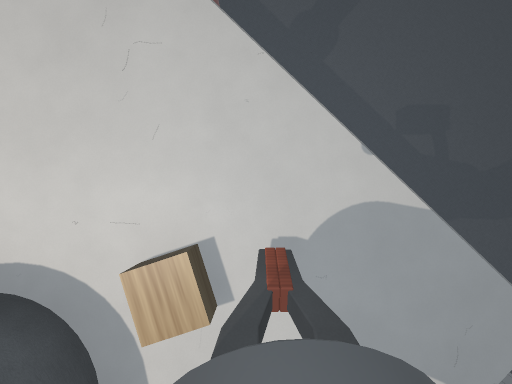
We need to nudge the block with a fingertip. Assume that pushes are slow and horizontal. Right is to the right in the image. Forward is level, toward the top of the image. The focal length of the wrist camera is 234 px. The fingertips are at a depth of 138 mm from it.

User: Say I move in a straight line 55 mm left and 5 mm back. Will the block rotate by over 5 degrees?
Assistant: Yes.

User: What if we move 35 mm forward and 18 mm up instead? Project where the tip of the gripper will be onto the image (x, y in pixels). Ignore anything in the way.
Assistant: (277, 196)

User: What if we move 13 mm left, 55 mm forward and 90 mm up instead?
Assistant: (244, 101)
